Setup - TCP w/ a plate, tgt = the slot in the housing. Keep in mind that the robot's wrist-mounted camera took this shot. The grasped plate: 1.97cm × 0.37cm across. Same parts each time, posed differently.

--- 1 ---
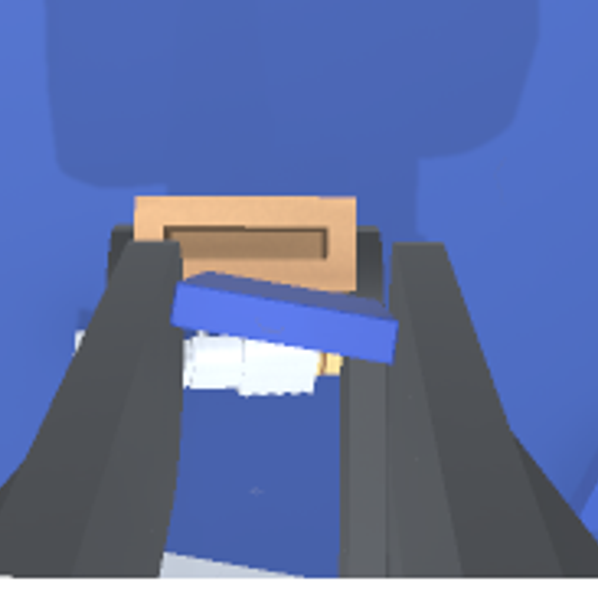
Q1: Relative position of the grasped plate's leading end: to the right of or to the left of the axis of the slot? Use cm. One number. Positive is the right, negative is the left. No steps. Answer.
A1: 0.5
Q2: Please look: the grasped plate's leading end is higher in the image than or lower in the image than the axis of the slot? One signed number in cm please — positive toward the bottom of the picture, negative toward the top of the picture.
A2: 0.7
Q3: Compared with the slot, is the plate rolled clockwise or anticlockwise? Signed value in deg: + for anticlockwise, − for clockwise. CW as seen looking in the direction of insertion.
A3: -9
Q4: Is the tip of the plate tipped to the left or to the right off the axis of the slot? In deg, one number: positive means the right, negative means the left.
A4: 2
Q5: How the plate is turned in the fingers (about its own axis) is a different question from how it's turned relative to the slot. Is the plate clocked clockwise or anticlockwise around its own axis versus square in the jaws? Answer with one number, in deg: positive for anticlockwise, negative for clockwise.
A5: -9
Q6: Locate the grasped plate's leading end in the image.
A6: (289, 301)

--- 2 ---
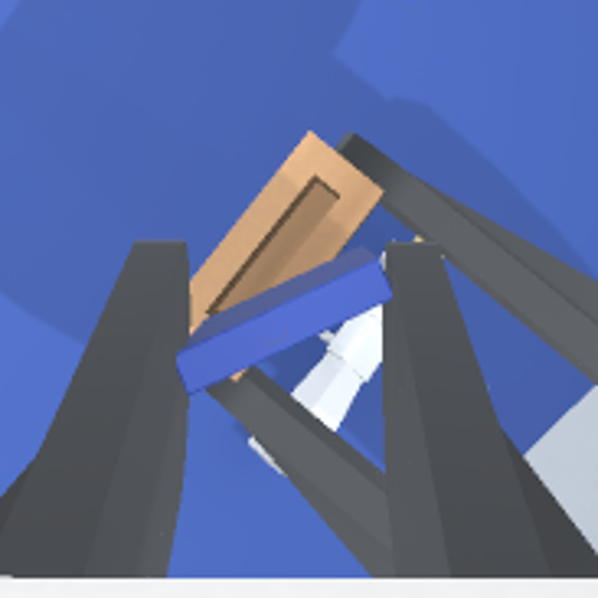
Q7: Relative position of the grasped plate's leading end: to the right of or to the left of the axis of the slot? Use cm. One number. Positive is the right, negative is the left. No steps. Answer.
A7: 0.2
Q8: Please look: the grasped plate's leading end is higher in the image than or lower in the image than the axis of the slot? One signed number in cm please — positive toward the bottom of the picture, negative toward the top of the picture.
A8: 0.5
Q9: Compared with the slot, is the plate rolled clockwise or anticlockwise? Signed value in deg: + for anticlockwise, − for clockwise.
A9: -27
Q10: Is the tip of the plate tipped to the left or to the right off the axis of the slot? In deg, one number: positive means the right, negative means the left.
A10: -1
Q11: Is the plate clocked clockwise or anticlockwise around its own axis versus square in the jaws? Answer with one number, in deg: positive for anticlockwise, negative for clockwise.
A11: 25
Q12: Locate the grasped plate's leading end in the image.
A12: (290, 297)

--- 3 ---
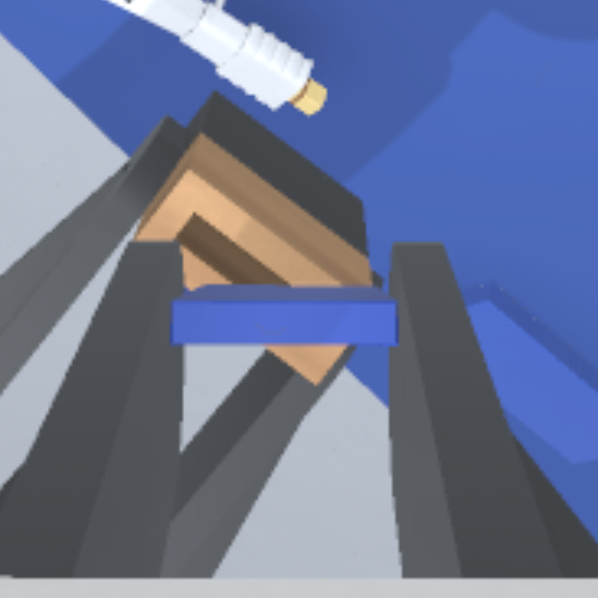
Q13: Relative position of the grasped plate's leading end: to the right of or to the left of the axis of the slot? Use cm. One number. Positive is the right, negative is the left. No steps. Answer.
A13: 0.5
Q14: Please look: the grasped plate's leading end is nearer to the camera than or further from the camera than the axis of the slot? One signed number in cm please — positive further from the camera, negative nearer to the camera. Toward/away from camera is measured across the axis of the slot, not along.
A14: 0.2
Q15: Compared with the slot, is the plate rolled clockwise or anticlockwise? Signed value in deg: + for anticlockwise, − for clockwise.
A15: 37
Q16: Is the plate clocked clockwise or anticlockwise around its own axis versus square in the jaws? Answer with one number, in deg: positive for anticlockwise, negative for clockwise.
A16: 0
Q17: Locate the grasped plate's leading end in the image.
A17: (289, 301)

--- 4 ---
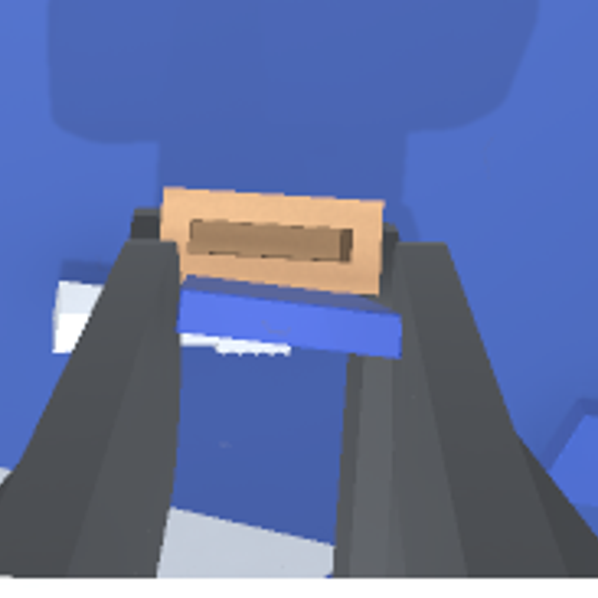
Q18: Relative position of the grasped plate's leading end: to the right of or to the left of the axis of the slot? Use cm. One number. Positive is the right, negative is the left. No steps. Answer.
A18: -0.1
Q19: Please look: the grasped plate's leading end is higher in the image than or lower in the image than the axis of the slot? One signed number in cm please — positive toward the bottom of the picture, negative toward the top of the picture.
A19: 0.7
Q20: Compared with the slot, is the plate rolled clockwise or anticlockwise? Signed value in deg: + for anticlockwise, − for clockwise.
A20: -3
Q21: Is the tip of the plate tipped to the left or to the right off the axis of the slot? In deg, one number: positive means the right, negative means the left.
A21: 0
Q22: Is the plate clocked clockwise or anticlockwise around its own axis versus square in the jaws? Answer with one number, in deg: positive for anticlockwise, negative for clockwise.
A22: -6
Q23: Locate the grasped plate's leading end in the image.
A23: (270, 300)

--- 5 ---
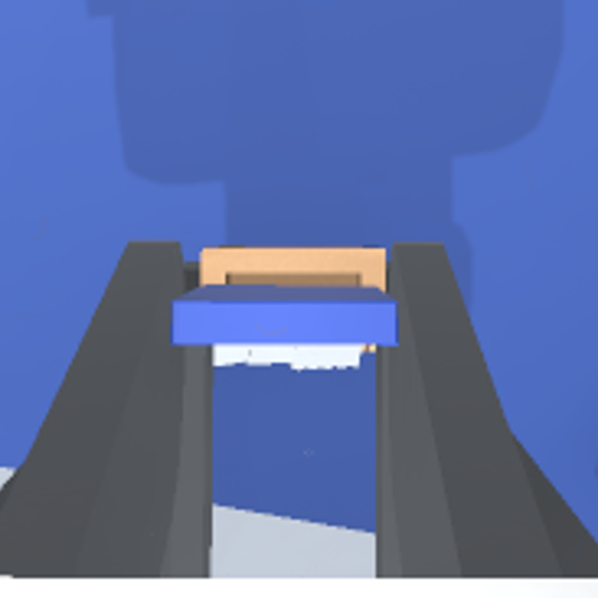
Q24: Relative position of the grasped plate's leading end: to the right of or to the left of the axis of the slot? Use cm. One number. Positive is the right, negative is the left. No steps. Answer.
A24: 0.0
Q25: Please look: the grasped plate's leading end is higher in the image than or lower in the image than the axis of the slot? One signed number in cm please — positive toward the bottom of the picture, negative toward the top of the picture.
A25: 0.0
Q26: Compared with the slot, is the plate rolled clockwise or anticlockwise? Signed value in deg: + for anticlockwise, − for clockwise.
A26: 0
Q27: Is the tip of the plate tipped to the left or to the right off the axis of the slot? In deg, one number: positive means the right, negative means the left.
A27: 0
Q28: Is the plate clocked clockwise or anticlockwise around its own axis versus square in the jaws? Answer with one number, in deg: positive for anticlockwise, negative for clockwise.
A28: 0
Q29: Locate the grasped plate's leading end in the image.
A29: (289, 301)

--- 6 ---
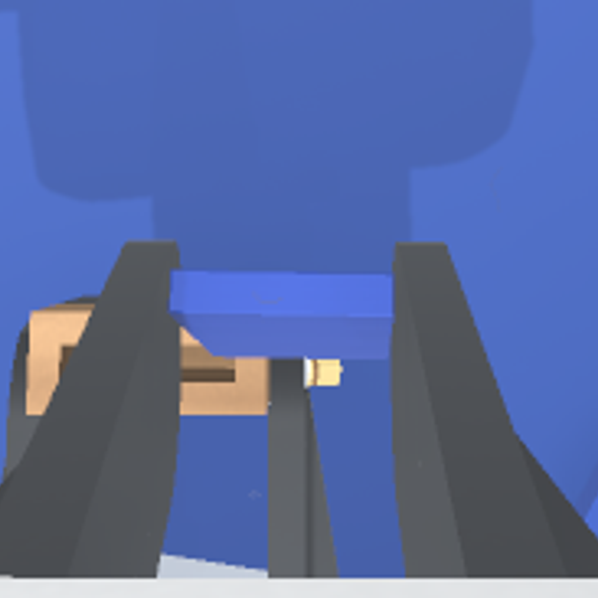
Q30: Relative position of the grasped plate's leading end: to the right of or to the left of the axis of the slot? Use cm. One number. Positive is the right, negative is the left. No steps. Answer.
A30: 1.8
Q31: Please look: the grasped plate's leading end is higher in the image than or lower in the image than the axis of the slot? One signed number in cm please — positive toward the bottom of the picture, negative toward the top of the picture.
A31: -0.2
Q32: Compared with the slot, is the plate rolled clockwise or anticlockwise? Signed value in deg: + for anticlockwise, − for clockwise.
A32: -1
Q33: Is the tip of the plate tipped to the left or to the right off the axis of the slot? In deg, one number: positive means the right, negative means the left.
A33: 2
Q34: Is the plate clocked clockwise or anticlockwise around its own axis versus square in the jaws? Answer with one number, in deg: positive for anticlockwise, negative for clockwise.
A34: -1
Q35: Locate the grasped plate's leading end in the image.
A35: (300, 341)

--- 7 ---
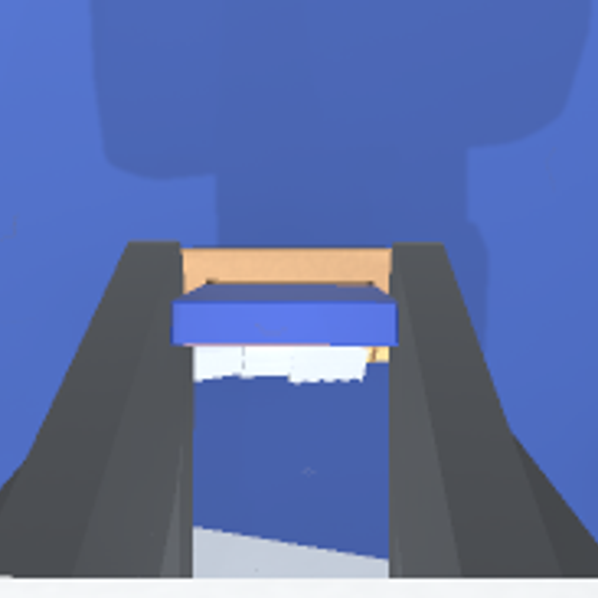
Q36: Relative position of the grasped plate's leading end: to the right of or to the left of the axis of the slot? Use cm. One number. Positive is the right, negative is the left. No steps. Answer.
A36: 0.0
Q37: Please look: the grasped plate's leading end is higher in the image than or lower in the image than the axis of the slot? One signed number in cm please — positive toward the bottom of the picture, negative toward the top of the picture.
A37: 0.0
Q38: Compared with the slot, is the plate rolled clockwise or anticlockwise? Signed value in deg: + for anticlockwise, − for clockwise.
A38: 0
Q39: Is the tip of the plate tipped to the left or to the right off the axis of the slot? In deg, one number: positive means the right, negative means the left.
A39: 0
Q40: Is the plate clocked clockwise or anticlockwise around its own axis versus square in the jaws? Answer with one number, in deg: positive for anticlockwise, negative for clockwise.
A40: 0
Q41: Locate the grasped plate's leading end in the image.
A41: (289, 301)

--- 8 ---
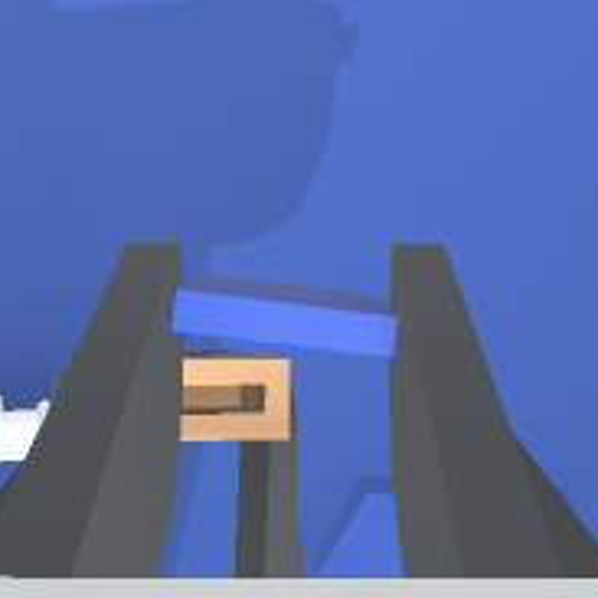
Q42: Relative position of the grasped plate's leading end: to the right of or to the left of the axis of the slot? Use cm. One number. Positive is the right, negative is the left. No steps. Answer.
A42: 0.1
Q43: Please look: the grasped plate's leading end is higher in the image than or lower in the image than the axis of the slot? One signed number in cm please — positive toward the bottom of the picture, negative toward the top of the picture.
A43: -1.4
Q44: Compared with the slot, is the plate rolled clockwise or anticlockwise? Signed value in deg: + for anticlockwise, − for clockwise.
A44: -7
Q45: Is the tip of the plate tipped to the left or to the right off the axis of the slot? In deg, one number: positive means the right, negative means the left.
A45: 13
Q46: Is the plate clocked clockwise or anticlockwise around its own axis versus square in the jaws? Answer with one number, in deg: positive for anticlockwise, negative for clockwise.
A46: -7
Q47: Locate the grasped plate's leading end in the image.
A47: (289, 301)
